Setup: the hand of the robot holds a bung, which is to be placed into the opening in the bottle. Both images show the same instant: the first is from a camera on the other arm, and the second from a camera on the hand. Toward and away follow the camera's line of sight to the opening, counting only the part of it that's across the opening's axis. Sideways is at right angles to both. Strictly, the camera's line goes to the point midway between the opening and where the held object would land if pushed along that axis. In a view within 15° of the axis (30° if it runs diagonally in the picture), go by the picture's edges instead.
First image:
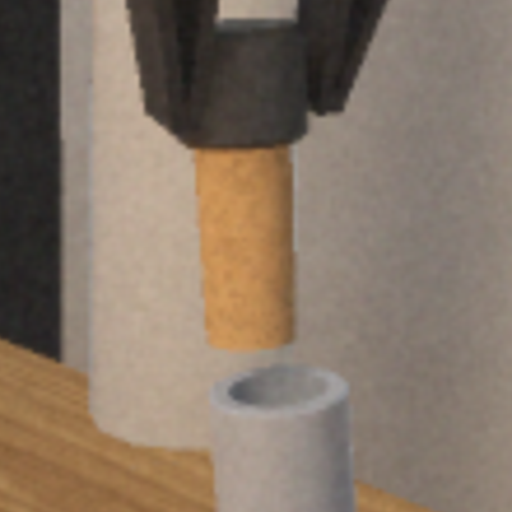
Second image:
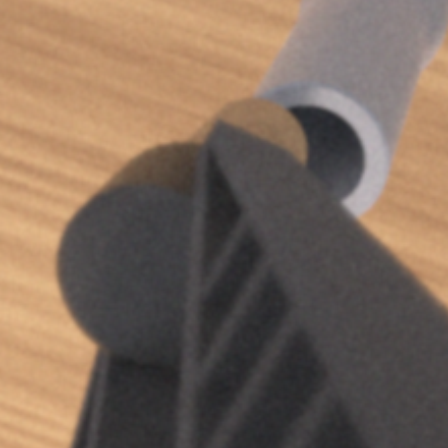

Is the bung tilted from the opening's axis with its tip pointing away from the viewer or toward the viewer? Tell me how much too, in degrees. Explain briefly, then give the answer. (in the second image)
If it were straight, the bung would be seen about 25° from end-on
It's seen about 21° from end-on
Its back end leans 25 - 21 = 4° toward the viewer, so its tip points away from the viewer
Final answer: 4 degrees away
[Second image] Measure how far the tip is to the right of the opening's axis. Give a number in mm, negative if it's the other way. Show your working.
Tip at (254, 148), opening at (309, 157)
Gap along the axis ≈ 4.9 mm
Pushed straight in, it lands at (263, 131)
Its miss has a component of 52.2 px to the left
Scale that way ≈ 9.18 px/mm
Offset = 52.2 / 9.18 = 5.7 mm
Final answer: -5.7
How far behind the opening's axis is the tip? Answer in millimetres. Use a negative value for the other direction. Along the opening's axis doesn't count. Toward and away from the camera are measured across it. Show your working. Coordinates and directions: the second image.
The second image: tip at (254, 148), opening at (309, 157)
The first image: tip at (251, 339), opening at (278, 388)
Let g be the gap along the axis, d the offset away from the second image's camera, and s the offset to the right in the second image
s ≈ -5.7 mm
In the second image it looks 1.4 mm out along the axis: 0.41 g + 0.91 d + 0.04 s = 1.4
In the first image it looks 6.3 mm out along the axis: 0.94 g - 0.2 d - 0.29 s = 6.3
Solving: g = 4.9 mm, d = -0.4 mm
Final answer: -0.4
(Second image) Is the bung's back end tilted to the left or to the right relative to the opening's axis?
Left
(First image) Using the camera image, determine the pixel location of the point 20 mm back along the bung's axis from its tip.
(244, 181)
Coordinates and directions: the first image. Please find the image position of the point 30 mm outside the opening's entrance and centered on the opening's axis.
(262, 152)
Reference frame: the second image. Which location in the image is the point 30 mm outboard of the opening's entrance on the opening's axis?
(254, 280)
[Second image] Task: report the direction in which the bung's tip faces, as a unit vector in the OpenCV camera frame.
[0.28, -0.29, 0.91]
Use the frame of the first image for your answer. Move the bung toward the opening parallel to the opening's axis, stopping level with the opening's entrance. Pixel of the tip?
(254, 376)
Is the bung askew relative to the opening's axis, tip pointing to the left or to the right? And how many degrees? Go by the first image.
1 degree left
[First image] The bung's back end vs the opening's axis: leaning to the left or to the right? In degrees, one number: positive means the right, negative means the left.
+1
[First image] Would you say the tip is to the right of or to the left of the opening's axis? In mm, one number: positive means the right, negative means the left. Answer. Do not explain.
-2.9
